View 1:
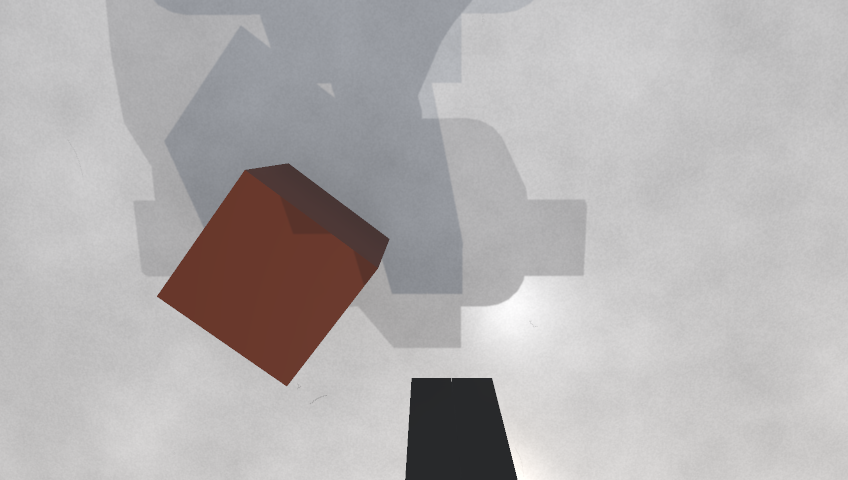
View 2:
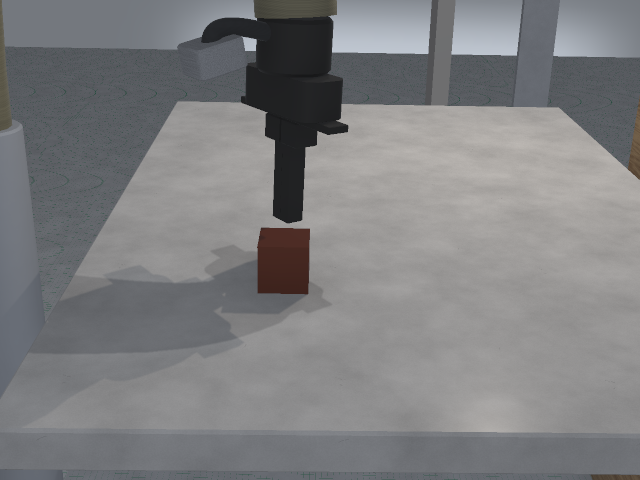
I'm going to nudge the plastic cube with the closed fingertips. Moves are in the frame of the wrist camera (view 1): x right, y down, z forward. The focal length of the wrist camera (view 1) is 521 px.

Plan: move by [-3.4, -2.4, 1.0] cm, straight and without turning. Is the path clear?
No
